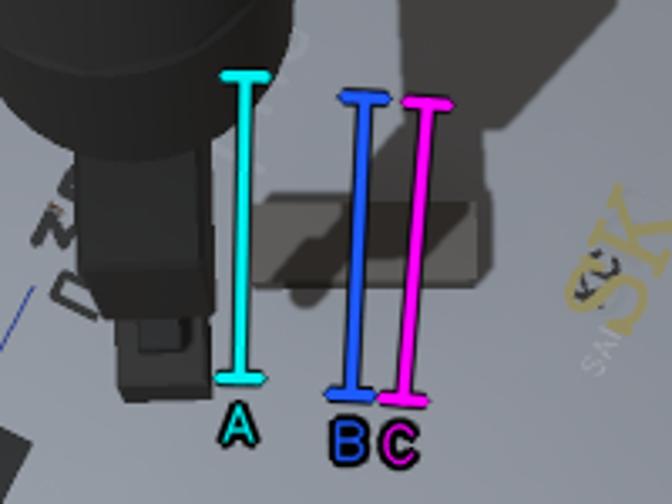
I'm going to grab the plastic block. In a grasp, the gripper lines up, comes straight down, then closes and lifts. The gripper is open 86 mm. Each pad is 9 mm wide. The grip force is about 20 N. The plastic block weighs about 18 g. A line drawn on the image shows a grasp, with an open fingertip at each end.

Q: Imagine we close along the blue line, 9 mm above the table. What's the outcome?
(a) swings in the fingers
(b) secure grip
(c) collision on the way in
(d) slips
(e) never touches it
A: b
